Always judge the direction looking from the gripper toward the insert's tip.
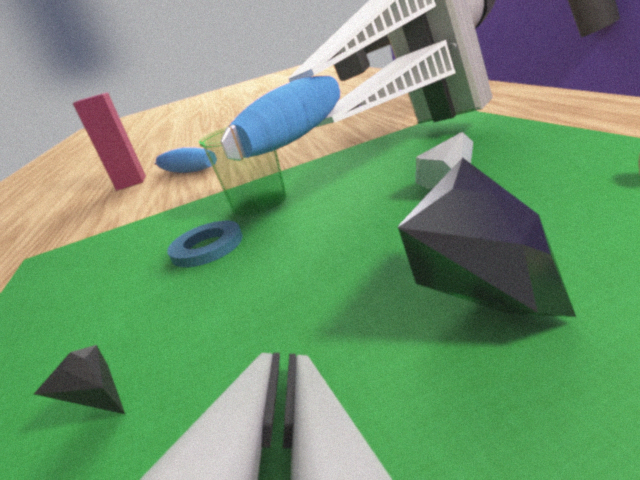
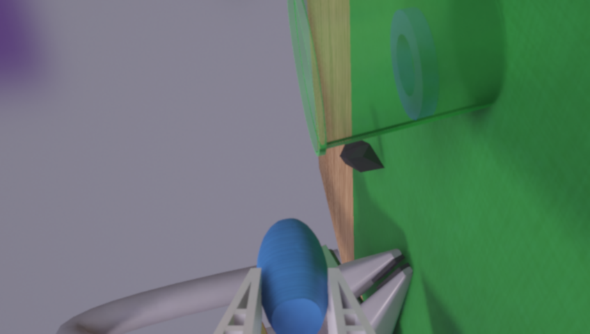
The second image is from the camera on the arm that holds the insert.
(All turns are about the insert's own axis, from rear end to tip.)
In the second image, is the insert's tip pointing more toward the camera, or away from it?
Away
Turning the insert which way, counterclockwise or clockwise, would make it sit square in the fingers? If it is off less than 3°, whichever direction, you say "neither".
Clockwise
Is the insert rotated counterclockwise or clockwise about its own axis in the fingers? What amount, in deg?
10° counterclockwise
